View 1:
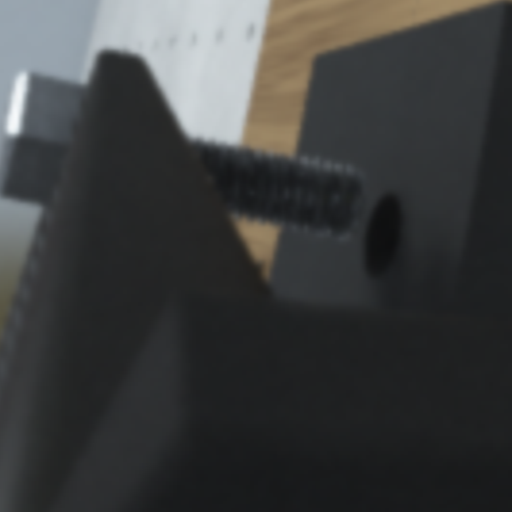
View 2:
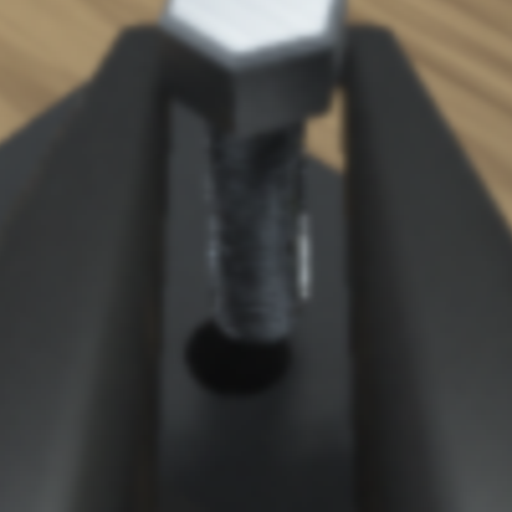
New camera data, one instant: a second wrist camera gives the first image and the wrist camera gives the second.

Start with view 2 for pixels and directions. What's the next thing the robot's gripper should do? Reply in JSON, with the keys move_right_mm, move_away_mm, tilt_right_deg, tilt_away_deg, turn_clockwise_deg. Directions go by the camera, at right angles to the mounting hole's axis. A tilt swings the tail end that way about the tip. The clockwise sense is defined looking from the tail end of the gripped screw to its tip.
{"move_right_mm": -1.8, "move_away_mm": -1.9, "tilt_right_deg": 0, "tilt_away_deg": 1, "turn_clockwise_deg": 0}
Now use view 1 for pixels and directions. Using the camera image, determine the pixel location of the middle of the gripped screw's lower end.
(351, 204)
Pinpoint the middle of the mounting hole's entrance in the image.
(381, 235)
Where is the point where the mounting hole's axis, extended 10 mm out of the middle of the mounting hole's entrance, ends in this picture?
(294, 218)
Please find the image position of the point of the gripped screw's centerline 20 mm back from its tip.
(169, 168)
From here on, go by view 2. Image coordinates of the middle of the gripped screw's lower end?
(258, 309)
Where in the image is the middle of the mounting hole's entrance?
(237, 354)
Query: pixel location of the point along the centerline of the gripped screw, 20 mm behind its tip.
(256, 156)
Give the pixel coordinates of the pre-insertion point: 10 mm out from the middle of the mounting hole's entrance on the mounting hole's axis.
(236, 285)
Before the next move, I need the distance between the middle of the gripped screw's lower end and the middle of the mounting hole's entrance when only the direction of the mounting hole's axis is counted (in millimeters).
4.1
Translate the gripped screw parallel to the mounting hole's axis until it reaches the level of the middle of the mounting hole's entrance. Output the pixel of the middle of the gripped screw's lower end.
(258, 337)
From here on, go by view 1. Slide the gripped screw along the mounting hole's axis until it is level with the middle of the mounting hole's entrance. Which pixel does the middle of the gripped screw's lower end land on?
(386, 211)
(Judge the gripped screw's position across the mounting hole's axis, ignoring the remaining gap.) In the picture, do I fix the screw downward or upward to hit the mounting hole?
Fix it downward in the picture.
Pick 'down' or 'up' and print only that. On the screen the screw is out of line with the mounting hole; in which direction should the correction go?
down
